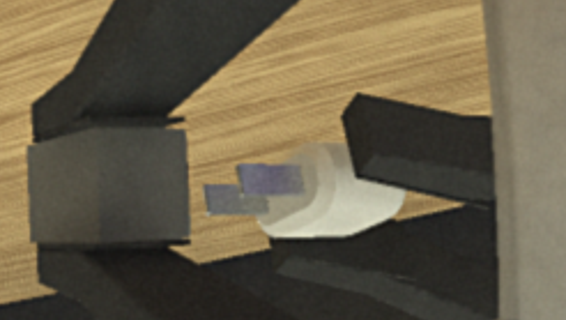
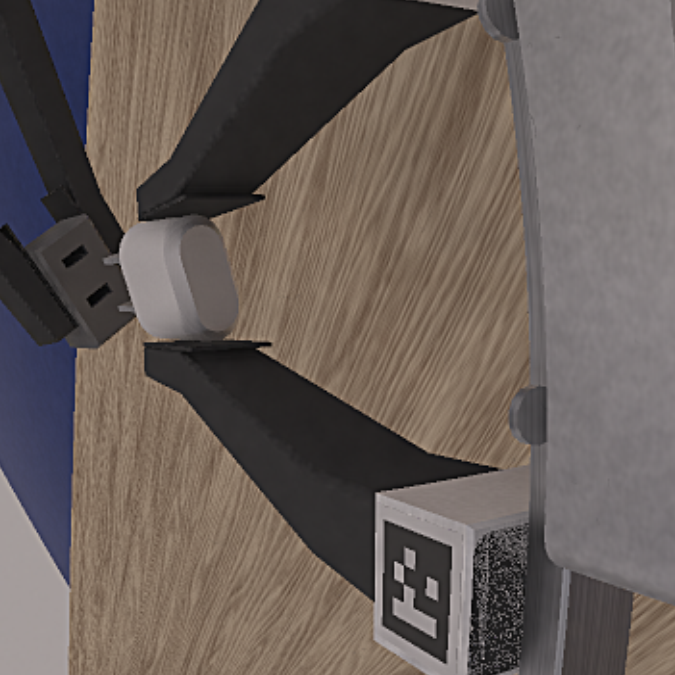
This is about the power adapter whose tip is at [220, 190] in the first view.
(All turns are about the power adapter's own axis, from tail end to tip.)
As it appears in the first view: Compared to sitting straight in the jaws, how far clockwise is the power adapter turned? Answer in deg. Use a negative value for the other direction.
18.5
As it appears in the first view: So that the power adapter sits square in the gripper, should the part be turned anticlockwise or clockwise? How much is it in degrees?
Anticlockwise, 18.5 deg
